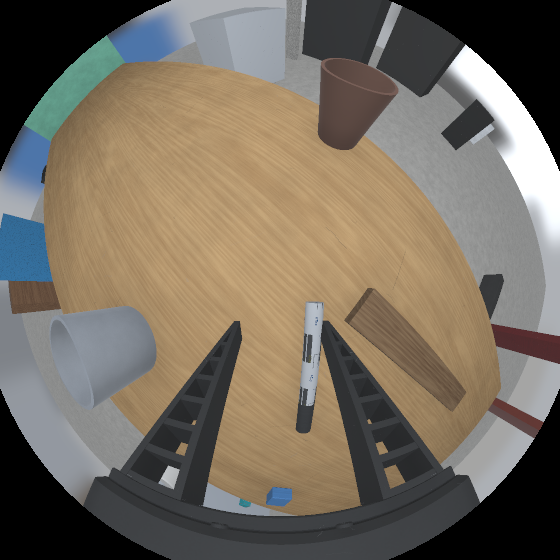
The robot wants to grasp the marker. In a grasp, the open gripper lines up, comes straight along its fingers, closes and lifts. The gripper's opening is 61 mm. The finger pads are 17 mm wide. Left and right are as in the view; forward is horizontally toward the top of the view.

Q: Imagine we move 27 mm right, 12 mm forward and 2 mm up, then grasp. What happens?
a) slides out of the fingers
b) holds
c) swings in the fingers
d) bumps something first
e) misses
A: e

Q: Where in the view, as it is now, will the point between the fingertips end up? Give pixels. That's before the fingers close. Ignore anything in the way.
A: (318, 315)

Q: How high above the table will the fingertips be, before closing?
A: 30 mm
